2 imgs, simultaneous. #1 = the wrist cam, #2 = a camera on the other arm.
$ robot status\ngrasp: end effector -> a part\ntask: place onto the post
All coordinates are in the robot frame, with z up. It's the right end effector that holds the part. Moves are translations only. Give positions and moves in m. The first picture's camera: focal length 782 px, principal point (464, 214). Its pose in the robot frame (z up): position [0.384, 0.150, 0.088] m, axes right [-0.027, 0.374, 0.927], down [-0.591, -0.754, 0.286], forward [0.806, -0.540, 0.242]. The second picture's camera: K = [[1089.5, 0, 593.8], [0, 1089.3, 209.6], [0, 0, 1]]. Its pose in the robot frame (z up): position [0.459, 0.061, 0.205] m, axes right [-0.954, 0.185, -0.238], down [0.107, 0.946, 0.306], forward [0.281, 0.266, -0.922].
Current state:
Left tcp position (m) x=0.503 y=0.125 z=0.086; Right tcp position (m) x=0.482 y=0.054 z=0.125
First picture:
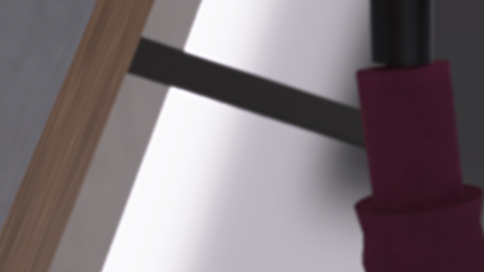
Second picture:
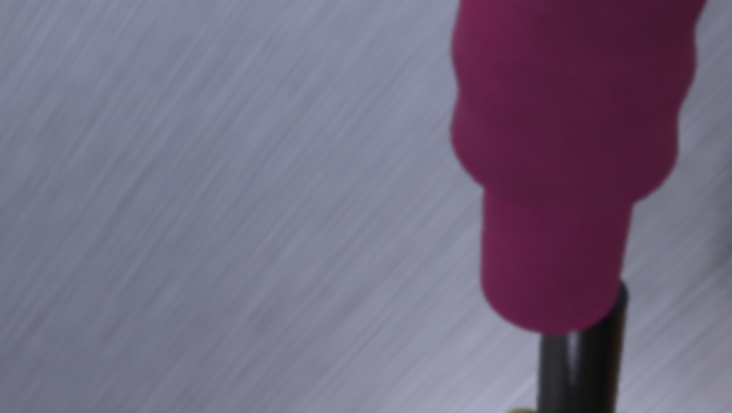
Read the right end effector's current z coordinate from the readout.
0.125
